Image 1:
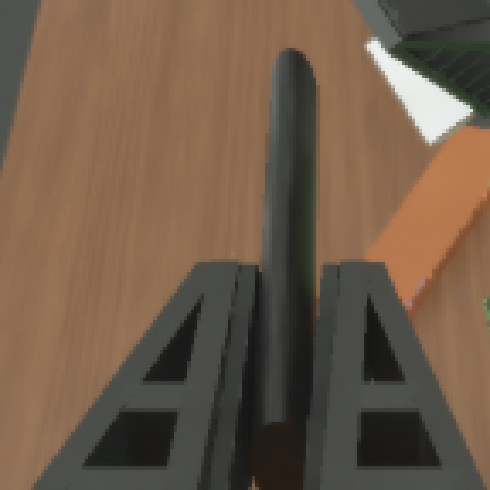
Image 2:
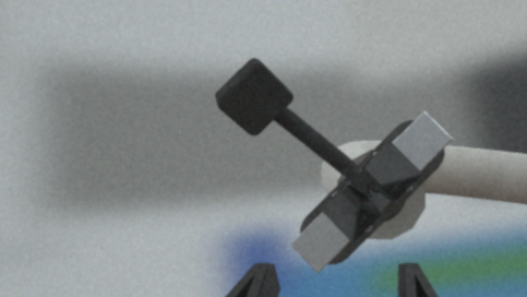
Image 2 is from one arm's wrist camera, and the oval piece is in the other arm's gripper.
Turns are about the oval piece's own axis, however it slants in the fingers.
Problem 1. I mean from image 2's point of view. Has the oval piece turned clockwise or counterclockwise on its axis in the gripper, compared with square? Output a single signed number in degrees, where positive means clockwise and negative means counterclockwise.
0.0
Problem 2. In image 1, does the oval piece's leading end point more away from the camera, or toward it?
away
